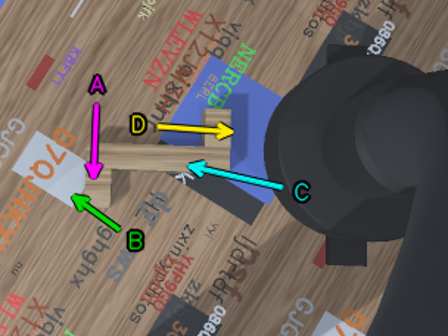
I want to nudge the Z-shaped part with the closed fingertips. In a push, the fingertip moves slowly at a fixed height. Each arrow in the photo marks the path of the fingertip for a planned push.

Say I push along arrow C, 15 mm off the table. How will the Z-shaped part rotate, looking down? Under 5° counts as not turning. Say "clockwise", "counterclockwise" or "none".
none
